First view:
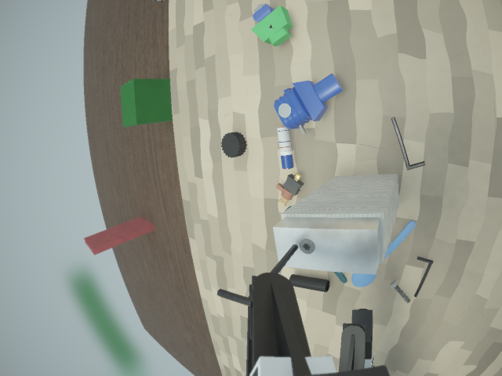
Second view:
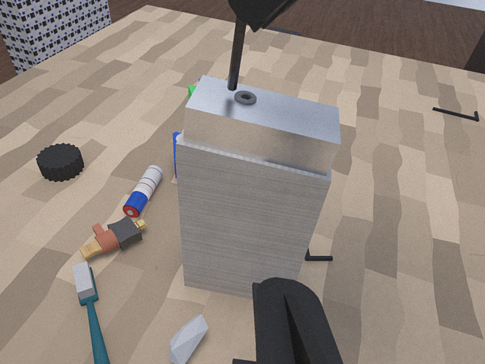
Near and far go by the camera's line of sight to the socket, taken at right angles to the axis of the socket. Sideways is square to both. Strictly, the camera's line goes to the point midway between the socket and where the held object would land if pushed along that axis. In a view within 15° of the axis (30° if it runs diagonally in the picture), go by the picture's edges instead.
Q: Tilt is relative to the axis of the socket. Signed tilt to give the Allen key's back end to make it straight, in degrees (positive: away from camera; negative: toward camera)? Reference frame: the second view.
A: +3.6°

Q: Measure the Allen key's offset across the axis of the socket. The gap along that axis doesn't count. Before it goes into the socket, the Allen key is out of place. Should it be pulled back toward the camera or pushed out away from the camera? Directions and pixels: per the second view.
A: Pulled back

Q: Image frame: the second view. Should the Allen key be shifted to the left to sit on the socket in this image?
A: No

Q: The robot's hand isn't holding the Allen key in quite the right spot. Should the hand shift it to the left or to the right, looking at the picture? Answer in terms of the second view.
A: It should shift it to the right.

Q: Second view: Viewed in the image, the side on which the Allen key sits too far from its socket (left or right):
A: Left
